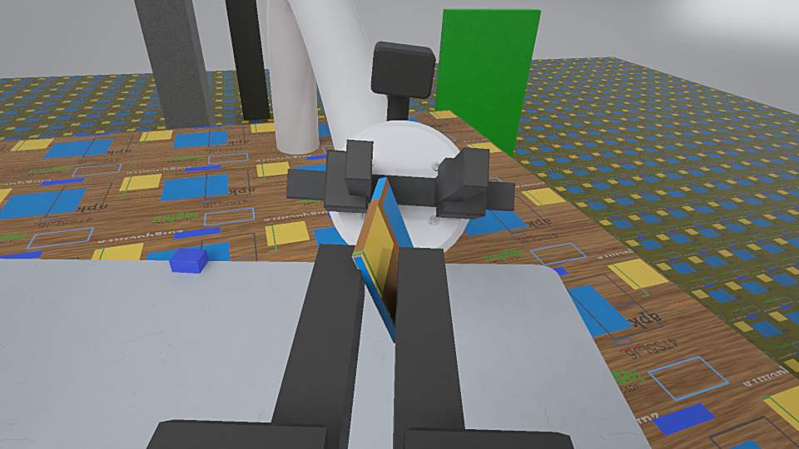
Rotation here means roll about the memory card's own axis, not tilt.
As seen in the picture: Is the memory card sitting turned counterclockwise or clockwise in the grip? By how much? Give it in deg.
counterclockwise, 21 deg
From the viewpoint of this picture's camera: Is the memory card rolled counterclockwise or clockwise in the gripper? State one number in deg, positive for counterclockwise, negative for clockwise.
21
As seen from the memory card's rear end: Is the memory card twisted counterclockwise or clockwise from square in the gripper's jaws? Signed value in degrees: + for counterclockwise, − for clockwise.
21
